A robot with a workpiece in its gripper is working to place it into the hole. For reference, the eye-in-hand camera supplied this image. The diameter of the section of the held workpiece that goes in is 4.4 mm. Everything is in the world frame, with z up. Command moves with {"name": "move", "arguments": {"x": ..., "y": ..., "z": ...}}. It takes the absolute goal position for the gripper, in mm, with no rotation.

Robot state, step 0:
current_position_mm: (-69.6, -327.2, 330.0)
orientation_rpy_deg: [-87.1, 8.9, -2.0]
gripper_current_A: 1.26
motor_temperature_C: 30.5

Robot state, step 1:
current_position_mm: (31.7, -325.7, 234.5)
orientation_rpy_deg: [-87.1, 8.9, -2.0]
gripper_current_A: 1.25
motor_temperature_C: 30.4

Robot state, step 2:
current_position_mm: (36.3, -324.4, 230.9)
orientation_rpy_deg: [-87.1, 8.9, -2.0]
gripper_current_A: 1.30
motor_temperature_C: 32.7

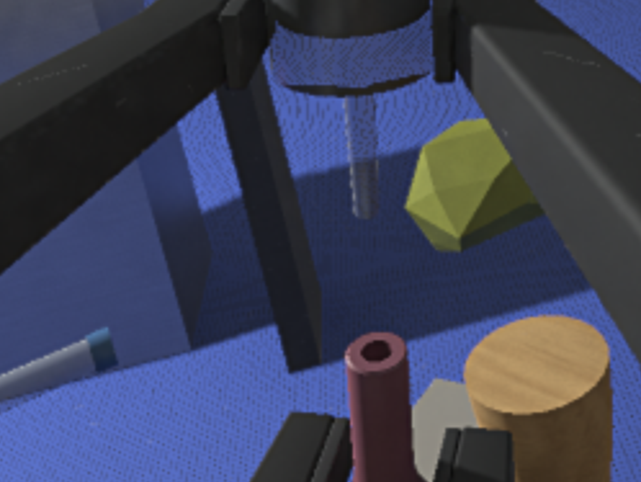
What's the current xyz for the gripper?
(36.3, -324.4, 230.9)
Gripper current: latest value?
1.30 A
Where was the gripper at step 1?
(31.7, -325.7, 234.5)
